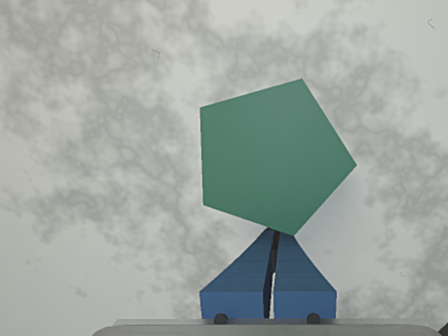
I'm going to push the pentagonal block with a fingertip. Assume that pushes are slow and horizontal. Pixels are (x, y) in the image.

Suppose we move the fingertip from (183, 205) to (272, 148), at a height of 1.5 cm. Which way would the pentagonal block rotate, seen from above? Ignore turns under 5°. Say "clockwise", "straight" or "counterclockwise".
straight
